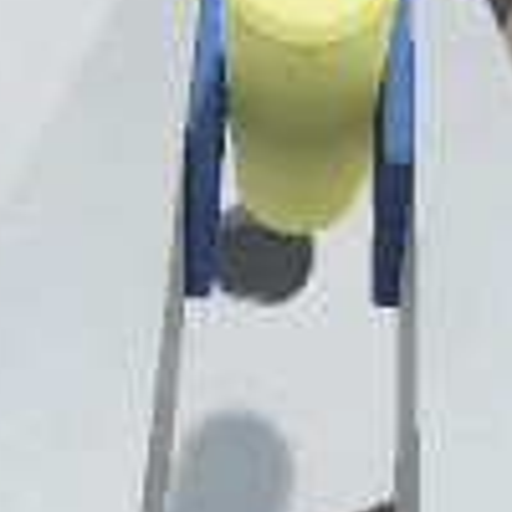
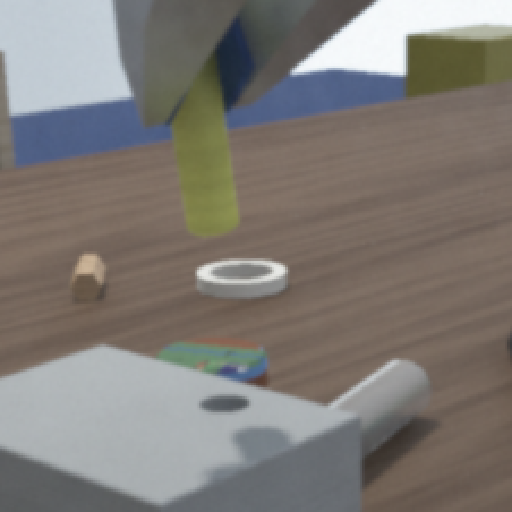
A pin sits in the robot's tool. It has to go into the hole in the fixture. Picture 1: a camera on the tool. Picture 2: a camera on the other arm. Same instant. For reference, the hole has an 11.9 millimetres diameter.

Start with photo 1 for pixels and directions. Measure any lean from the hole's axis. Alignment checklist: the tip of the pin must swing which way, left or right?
left
